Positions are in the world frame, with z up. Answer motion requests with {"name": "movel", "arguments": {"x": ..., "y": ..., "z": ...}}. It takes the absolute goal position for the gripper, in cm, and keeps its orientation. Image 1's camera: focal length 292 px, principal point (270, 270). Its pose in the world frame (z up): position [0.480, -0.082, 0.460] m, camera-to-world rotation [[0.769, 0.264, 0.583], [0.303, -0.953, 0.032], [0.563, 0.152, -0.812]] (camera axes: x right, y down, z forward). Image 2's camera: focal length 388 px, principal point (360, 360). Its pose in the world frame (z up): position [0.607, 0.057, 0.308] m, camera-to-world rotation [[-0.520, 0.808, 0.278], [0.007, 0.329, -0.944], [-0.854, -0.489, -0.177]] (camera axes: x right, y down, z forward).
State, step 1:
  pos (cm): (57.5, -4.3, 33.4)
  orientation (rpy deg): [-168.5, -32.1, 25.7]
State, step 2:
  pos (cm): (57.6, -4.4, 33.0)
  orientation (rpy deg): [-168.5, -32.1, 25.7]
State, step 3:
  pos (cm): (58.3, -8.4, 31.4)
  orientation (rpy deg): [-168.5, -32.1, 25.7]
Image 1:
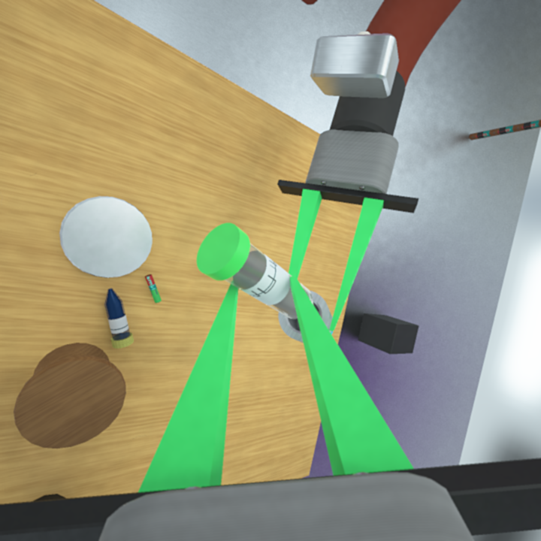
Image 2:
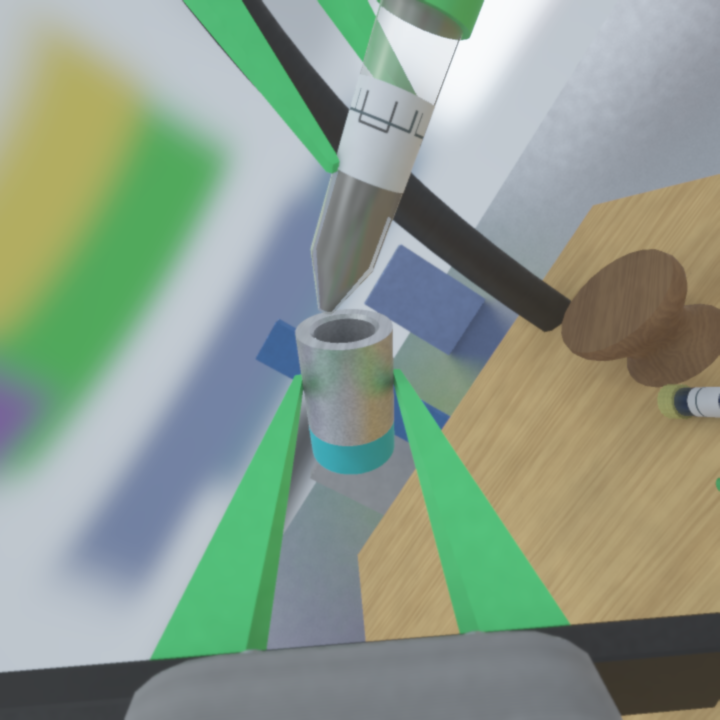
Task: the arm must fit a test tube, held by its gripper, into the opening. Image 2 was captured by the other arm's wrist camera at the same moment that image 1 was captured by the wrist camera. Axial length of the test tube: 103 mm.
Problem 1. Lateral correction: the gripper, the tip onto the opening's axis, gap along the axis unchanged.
{"name": "movel", "arguments": {"x": 57.9, "y": -8.7, "z": 30.9}}

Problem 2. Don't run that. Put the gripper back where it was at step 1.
{"name": "movel", "arguments": {"x": 57.5, "y": -4.3, "z": 33.4}}

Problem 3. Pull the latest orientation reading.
[-168.5, -32.1, 25.7]
